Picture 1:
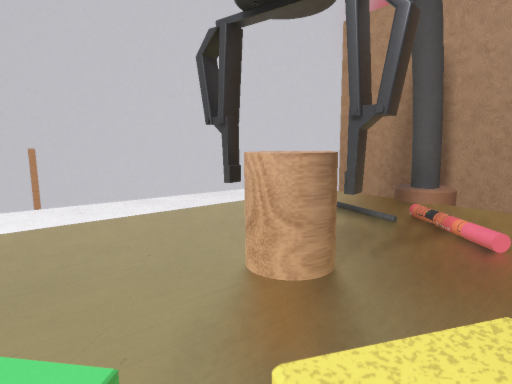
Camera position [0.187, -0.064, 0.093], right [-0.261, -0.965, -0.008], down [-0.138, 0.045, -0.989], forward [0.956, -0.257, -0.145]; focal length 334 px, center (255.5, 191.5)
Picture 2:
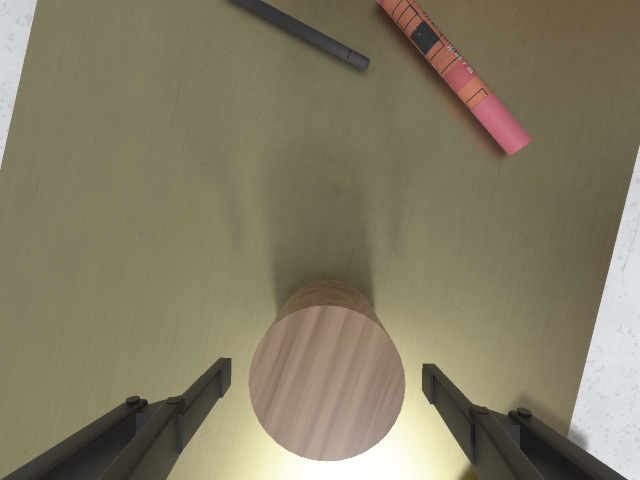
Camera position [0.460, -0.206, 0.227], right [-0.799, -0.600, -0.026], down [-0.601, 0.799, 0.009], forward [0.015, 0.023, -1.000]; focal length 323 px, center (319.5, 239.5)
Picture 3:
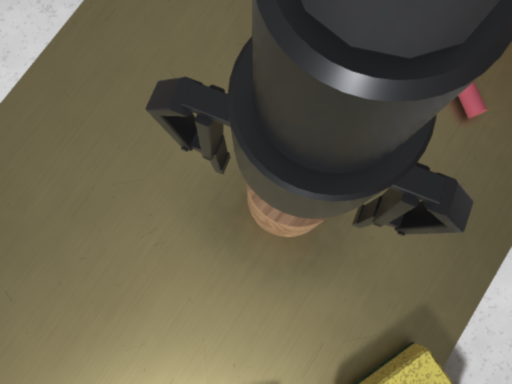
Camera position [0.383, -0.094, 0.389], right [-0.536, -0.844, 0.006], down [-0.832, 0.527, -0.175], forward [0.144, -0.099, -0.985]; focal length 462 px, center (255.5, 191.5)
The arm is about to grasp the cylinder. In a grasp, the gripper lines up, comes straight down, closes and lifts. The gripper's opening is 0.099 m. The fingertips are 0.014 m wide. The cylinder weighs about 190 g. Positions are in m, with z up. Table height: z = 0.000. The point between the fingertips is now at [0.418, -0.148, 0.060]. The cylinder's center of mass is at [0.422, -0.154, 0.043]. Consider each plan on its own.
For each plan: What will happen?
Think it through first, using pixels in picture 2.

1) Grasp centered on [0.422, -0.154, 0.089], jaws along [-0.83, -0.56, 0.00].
Open fingertips: [212, 377] and [442, 392]
Their height above the table: 0.089 m
Way in: clear.
Between the pads: nothing. They close 0.003 m short of it.
Answer: The fingers miss it, and close on air.

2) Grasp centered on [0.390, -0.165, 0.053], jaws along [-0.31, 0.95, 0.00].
Open fingertips: [357, 461] and [416, 289]
Their height above the table: 0.053 m
Way in: clear.
The fingers overlap it by 0.033 m from their tips.
They meet a corner or a slope.
That's too steep for friction to hold.
Answer: It slips out as the fingers close.

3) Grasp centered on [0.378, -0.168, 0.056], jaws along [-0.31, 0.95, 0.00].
Open fingertips: [378, 474] and [439, 299]
Their height above the table: 0.056 m
Way in: clear.
Between the pads: nothing. They close 0.005 m to the side of it.
Answer: The fingers miss it, and close on air.

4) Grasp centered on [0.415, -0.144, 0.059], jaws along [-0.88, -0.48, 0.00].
Open fingertips: [232, 368] and [419, 397]
Their height above the table: 0.059 m
Way in: clear.
The fingers overlap it by 0.027 m from their tips.
Width at the pads: 0.067 m
Once gripped, the pads press on it about 5° from head-on.
Weight: about 190 g
Center of mass: [326, 349], 0.012 m horizontally from the middle of where it's gripped
The pads can hold that.
Answer: It's held firmly, and lifts cleanly.

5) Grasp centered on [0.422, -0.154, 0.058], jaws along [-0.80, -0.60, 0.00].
Open fingertips: [233, 357] and [420, 359]
Their height above the table: 0.058 m
Way in: clear.
The fingers overlap it by 0.028 m from their tips.
Width at the pads: 0.068 m
Once gripped, the pads press on it head-on.
Weight: about 190 g
Center of mass: [326, 349], 0.002 m horizontally from the middle of where it's gripped
The pads can hold that.
Answer: It's held firmly, and lifts cleanly.

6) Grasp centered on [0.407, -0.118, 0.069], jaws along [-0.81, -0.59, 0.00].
Open fingertips: [208, 440] and [408, 446]
Their height above the table: 0.069 m
Way in: clear.
The fingers overlap it by 0.017 m from their tips.
They only catch its edge, so the first finger pushes it aside.
Answer: A finger catches its edge, and pushes it aside.
